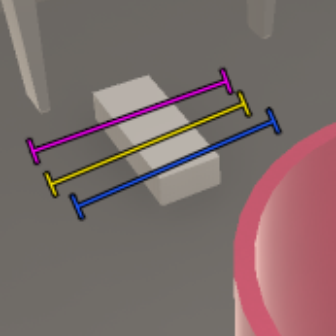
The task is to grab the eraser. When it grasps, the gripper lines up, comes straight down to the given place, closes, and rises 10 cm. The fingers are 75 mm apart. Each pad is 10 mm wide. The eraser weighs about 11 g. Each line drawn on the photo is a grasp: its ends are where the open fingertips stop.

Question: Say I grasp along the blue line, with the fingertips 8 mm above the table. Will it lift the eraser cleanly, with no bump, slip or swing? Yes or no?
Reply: Yes
